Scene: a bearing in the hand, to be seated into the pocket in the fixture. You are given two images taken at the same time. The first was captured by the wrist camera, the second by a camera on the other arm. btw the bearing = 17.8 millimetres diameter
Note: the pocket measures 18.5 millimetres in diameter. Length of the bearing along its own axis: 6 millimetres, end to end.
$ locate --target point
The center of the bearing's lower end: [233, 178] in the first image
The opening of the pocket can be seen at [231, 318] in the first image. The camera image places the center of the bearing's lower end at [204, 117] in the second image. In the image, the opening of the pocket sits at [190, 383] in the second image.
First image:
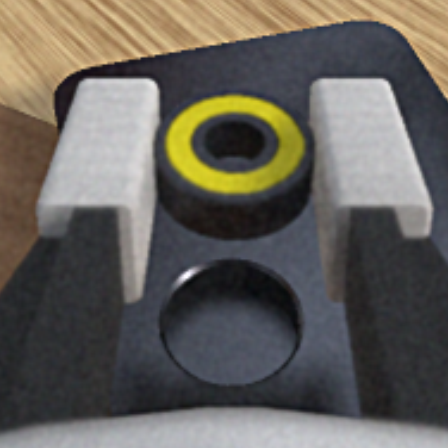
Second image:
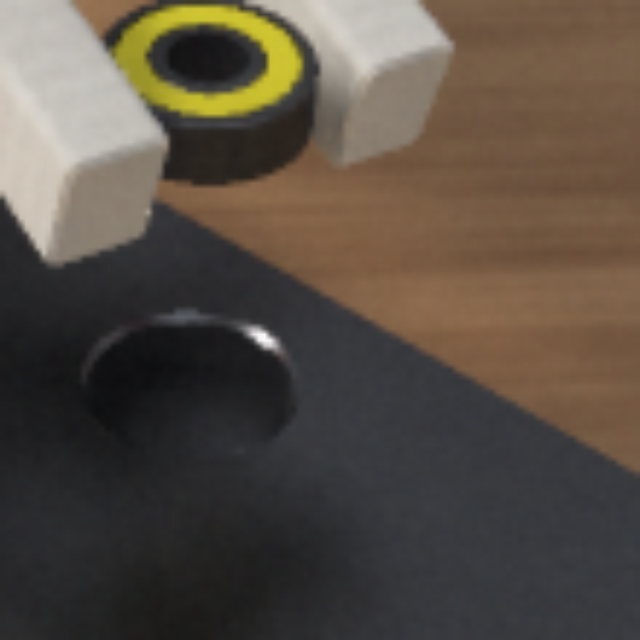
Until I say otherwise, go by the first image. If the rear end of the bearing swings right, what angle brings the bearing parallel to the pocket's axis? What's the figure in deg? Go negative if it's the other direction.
-1
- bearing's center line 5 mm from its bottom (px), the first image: [234, 147]
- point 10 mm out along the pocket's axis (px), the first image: [232, 275]
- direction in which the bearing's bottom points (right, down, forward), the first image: [-0.02, 0.77, 0.64]
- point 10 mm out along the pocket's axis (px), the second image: [195, 296]
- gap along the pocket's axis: 28.8 mm
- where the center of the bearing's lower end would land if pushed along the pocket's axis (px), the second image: [190, 383]
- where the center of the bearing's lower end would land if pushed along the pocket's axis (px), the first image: [231, 319]
